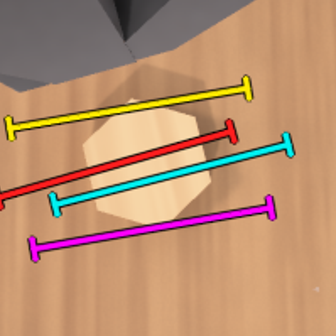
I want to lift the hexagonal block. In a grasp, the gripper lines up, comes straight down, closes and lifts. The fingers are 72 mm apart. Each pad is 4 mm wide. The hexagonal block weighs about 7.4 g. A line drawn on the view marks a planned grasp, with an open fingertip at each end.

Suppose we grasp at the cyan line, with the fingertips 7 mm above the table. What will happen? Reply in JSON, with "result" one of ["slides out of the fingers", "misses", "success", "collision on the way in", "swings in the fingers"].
{"result": "success"}
